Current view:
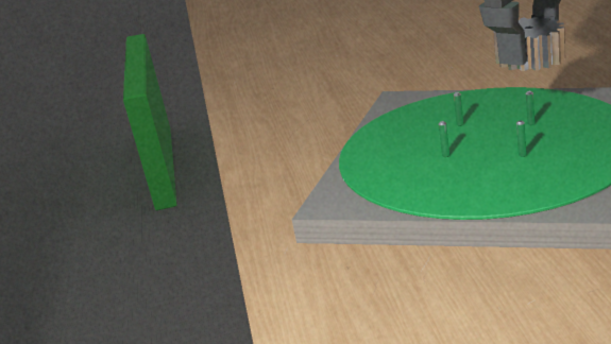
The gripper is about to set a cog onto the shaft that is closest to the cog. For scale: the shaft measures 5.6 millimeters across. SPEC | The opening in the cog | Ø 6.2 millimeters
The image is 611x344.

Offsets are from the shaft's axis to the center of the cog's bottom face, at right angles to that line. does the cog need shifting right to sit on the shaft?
no
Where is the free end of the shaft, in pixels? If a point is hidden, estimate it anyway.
[529, 91]
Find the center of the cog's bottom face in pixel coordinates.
[530, 59]
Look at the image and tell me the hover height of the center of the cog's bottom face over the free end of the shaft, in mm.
25.6 mm
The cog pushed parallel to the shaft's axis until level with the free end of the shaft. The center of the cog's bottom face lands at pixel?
[532, 92]
